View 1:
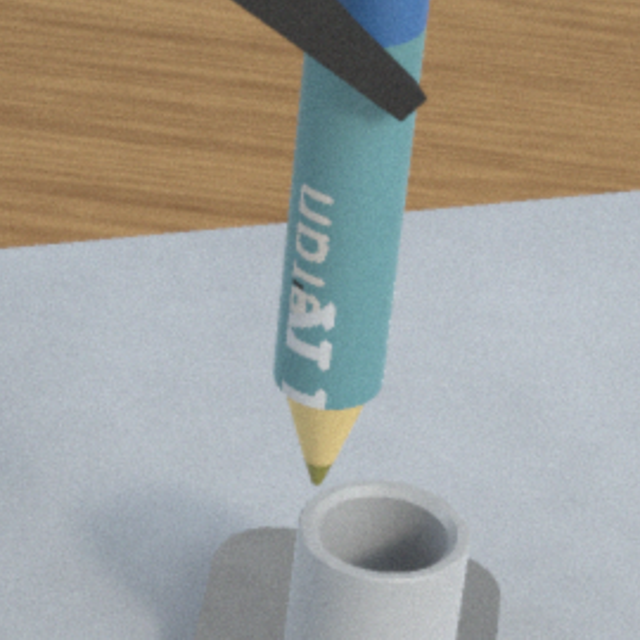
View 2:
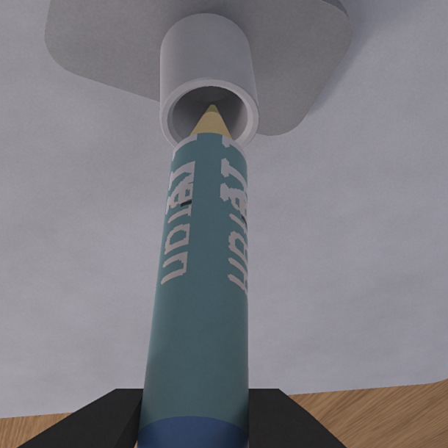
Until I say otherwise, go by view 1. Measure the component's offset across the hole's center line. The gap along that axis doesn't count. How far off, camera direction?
4 mm too close to the camera.

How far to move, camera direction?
4 mm away from the camera.

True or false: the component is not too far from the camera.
True

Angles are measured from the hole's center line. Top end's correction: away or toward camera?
away

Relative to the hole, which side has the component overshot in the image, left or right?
Left

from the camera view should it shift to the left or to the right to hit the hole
to the right
